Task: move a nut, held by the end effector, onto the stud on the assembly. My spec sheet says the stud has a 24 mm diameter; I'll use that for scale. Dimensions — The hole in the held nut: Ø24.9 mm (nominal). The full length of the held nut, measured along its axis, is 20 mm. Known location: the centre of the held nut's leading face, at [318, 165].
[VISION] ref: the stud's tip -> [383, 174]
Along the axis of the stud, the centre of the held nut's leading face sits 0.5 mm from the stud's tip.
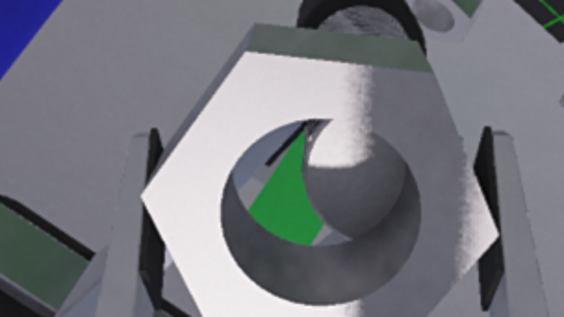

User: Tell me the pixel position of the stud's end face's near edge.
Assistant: [376, 100]

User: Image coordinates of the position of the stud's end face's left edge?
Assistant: [308, 182]

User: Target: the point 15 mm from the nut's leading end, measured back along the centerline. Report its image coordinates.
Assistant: [319, 200]

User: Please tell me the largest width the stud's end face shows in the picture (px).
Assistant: 152

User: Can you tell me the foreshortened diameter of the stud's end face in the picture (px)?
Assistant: 143

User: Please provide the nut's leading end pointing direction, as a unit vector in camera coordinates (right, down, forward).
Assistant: [0.03, -0.35, 0.94]

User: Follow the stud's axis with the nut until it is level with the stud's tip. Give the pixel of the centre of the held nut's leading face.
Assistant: [318, 164]

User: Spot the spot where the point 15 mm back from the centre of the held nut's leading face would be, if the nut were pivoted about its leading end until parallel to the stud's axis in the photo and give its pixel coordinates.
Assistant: [318, 199]

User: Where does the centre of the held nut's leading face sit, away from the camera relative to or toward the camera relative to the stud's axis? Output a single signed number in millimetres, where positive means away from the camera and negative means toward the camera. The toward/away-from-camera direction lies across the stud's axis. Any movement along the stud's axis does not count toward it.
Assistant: -2.5

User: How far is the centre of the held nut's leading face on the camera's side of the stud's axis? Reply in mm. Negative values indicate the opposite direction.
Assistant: 2.5

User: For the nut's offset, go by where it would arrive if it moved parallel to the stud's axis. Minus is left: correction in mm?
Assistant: 9.0 mm

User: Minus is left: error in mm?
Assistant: -9.0 mm

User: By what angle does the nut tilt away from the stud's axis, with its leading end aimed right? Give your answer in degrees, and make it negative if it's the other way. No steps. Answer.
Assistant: -0.5

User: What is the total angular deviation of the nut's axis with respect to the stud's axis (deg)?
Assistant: 1.0
